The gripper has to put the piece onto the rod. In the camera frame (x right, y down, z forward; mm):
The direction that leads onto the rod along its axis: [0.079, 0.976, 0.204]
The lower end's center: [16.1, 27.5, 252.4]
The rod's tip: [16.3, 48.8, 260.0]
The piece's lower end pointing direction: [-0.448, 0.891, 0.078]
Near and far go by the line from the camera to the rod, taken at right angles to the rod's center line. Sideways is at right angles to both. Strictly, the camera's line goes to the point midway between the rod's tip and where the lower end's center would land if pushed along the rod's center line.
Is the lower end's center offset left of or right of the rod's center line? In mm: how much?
right, 1.6 mm
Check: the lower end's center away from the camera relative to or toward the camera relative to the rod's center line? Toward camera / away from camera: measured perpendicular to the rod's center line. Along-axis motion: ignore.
toward
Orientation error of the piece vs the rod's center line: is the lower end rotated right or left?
left
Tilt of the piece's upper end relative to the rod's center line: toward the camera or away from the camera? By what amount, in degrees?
away, 8°
